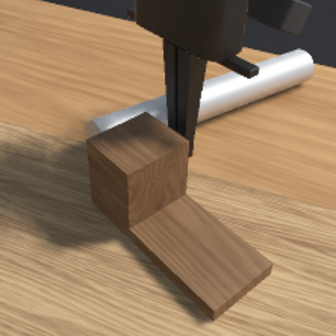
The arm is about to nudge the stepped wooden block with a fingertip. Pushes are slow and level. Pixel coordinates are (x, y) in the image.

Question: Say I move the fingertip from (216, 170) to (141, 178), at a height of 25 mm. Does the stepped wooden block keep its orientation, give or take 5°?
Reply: No.
